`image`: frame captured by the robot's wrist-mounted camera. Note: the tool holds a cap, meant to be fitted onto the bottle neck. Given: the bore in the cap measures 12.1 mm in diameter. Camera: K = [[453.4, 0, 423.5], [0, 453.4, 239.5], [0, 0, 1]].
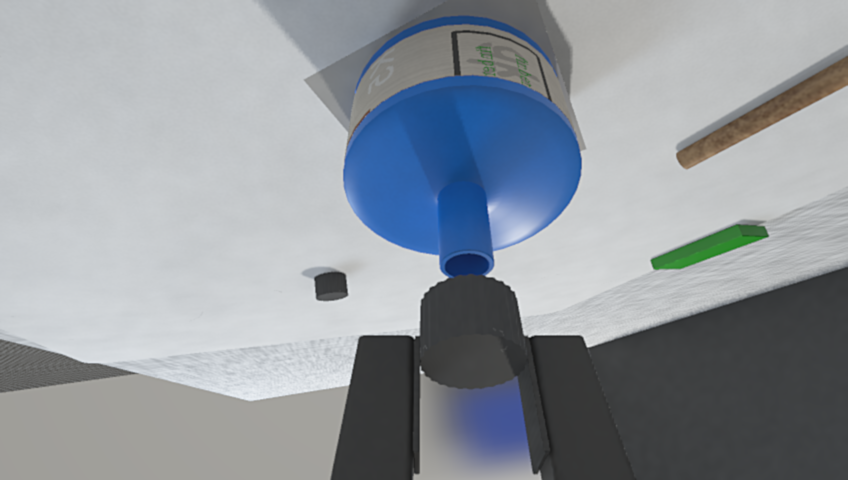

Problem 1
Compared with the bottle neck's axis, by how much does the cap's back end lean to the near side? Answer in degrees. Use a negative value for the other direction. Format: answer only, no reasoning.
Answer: 7

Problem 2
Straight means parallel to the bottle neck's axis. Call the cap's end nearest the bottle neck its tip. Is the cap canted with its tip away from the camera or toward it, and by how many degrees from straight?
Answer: Tip away from the camera, 7°

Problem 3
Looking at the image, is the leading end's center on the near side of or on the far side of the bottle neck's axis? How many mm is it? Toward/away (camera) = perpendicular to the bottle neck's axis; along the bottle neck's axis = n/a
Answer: near side, 0.3 mm
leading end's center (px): [468, 305]
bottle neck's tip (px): [466, 266]
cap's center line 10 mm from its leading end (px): [472, 355]
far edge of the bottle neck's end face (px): [468, 281]
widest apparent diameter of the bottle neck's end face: 55 px
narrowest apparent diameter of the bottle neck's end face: 31 px
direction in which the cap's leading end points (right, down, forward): [0.00, -0.71, 0.70]
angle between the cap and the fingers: 0°
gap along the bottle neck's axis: 8.7 mm
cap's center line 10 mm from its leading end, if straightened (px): [472, 358]
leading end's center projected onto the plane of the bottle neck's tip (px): [465, 265]
